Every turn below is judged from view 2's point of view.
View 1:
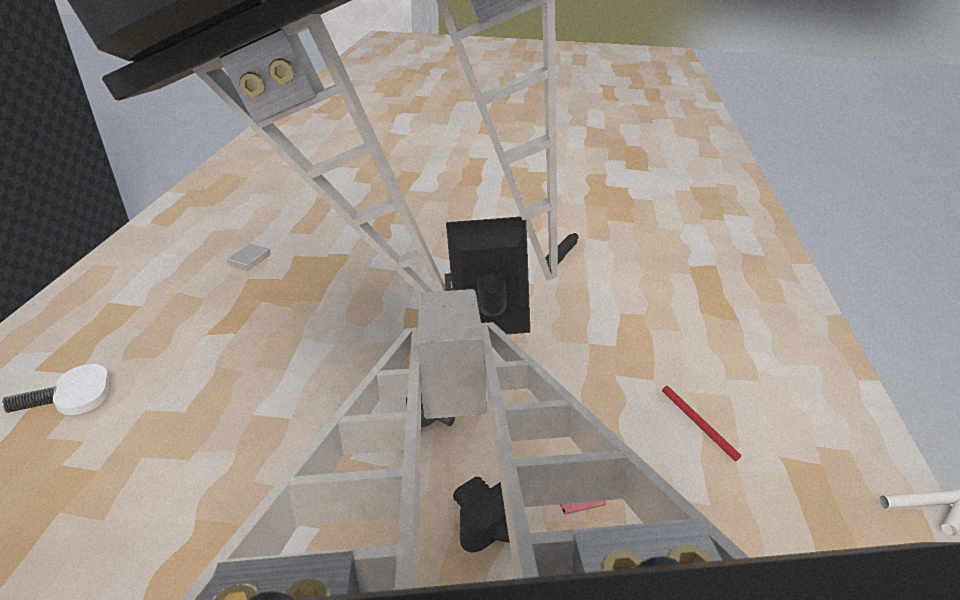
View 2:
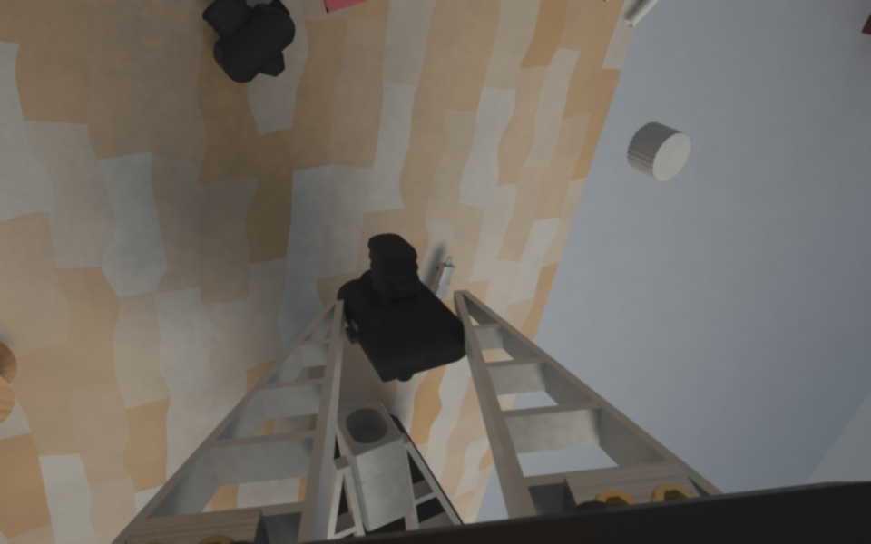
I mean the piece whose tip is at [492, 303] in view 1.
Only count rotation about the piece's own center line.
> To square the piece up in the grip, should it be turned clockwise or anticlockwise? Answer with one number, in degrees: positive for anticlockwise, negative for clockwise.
-18
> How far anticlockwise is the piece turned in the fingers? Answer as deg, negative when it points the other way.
+18
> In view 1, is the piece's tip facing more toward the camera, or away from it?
Toward
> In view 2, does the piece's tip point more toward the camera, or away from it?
Away
